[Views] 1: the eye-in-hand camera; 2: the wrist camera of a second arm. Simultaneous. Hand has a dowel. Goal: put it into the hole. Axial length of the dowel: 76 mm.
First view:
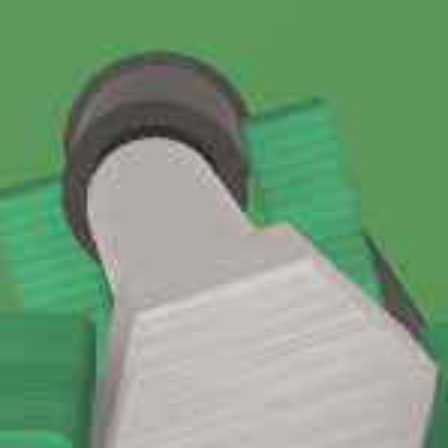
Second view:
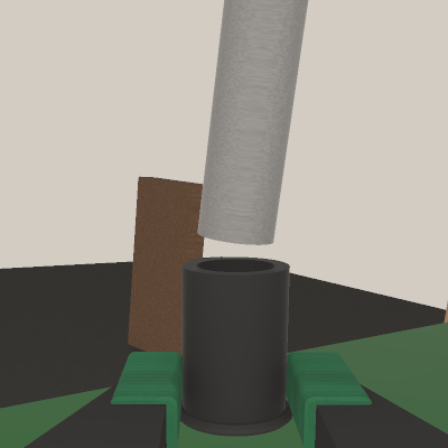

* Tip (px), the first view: (153, 204)
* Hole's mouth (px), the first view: (154, 191)
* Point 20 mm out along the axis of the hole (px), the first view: (151, 232)
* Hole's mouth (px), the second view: (235, 265)
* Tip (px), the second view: (235, 237)
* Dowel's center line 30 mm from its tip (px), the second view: (257, 63)
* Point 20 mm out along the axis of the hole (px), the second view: (236, 153)
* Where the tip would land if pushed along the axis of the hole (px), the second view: (235, 265)
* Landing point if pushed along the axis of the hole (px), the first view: (154, 194)

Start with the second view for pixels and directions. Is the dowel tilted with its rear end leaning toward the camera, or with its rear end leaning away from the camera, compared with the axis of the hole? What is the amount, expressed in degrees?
Toward, 1.7 degrees

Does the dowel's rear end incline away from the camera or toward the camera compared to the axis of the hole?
Toward

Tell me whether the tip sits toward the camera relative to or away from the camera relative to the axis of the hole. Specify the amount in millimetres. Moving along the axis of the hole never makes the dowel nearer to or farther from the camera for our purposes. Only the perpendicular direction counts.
Toward, 0.2 mm

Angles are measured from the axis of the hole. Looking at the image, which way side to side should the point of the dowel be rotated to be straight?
Right

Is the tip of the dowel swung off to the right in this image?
No.

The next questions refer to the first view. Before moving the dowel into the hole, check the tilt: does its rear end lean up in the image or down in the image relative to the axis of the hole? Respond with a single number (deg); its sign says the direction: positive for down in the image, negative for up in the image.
-0.1
